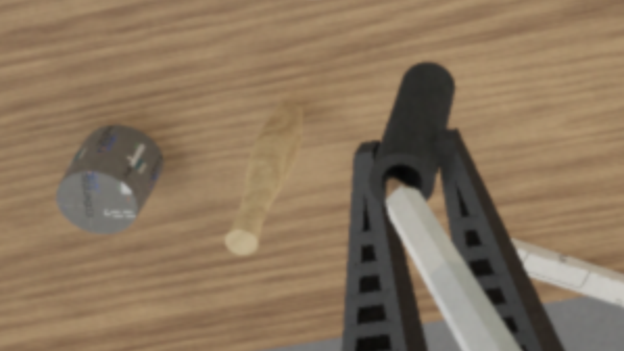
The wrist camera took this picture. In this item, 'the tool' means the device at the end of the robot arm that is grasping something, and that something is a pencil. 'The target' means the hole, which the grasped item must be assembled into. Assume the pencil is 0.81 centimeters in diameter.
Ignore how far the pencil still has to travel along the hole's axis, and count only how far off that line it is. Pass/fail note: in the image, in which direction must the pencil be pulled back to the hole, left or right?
Right
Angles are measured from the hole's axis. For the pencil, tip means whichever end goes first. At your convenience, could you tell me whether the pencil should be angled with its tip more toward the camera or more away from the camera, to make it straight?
Toward
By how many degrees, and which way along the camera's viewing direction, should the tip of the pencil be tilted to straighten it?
13° toward the camera
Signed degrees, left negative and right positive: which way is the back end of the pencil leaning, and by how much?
+18°
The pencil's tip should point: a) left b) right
b
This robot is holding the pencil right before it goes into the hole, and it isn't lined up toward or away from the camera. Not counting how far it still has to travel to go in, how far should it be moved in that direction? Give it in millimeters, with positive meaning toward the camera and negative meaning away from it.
-2.0 mm
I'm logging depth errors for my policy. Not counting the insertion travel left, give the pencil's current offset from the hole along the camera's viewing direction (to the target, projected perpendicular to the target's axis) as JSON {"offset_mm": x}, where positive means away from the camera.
{"offset_mm": -2.0}
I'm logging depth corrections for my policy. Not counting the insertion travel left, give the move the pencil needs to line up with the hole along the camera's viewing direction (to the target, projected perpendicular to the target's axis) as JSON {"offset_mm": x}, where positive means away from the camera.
{"offset_mm": 2.0}
